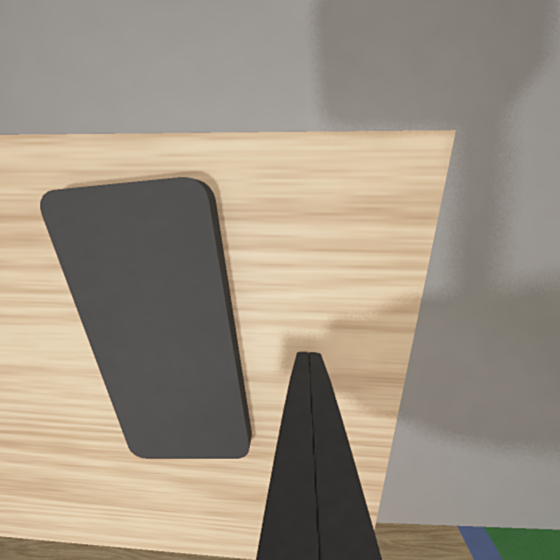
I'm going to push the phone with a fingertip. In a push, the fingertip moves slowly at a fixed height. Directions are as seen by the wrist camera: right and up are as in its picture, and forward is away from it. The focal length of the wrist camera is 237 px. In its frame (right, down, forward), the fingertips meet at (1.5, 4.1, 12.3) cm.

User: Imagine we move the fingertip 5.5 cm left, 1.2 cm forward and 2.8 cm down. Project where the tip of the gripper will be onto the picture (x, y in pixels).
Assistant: (209, 399)

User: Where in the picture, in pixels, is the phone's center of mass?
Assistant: (165, 342)

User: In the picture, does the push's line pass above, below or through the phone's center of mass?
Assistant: Below it

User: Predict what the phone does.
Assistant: It slides, and turns clockwise by about 20° (seen from above).
